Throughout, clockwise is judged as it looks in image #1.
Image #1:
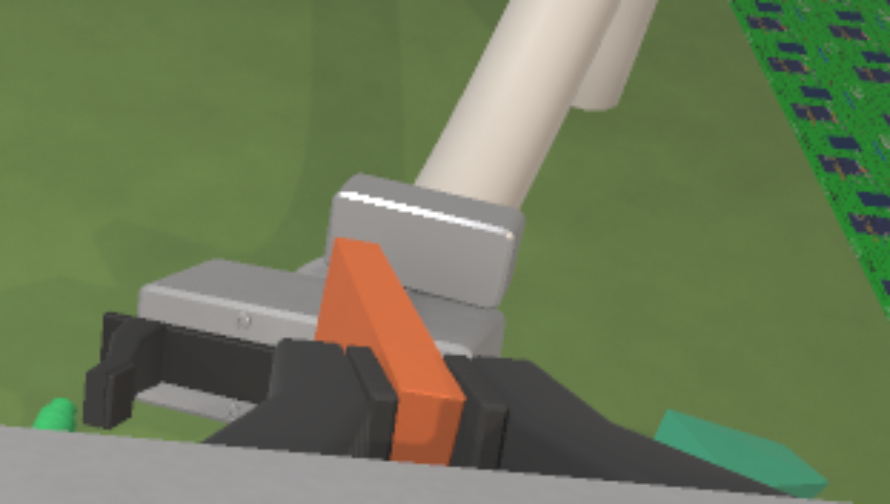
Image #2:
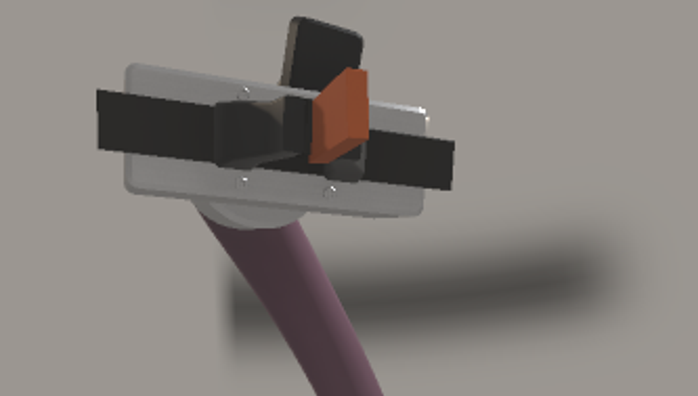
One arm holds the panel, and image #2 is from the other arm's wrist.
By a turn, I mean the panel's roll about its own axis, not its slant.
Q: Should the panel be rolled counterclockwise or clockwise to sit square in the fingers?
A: counterclockwise
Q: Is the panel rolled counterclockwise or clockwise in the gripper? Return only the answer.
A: clockwise
